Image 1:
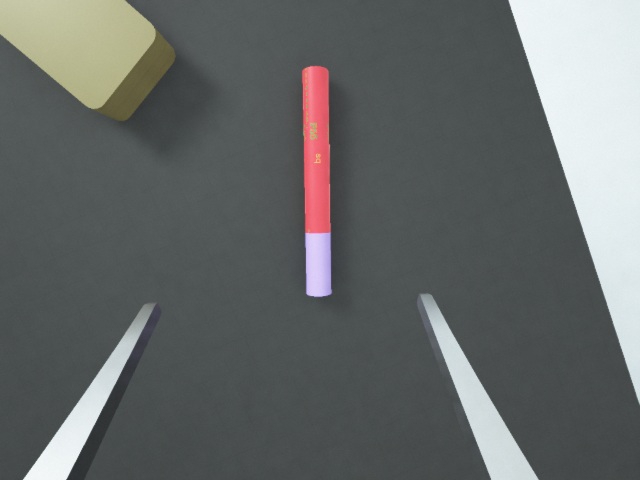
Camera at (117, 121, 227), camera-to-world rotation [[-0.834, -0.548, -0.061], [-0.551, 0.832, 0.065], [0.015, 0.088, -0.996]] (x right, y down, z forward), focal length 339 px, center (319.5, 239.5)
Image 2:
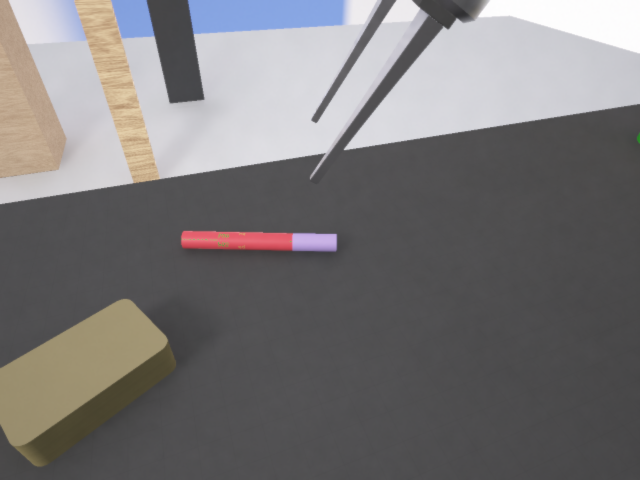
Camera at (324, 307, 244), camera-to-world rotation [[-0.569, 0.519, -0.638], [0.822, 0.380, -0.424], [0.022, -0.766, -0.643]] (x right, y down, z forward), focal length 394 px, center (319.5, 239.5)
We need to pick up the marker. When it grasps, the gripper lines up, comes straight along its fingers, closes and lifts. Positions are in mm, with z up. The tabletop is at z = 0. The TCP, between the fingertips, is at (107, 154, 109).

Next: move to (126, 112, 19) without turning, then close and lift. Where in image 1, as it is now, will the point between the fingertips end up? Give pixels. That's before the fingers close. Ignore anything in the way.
(310, 189)

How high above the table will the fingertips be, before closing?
19 mm

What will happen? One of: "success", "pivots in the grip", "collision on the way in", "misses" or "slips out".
misses

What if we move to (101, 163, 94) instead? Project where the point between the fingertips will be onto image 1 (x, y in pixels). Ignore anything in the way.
(292, 318)

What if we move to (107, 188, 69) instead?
(255, 339)

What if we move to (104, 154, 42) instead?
(302, 271)

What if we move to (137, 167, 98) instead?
(206, 281)

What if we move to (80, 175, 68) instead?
(317, 346)

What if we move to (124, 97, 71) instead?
(330, 156)

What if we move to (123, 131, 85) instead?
(290, 222)

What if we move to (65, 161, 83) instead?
(363, 349)
